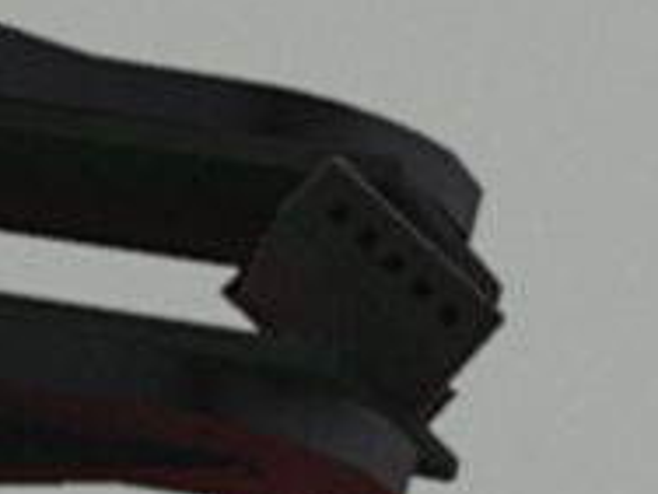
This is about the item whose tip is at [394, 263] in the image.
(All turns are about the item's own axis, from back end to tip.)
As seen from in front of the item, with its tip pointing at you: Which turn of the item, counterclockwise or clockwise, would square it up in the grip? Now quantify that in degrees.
Counterclockwise, 28°
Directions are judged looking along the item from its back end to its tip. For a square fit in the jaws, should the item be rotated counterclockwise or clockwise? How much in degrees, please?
Clockwise, 28°
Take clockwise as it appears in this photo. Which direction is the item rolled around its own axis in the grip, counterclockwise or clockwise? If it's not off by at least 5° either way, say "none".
Clockwise
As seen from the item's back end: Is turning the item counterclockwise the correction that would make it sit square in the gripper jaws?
No
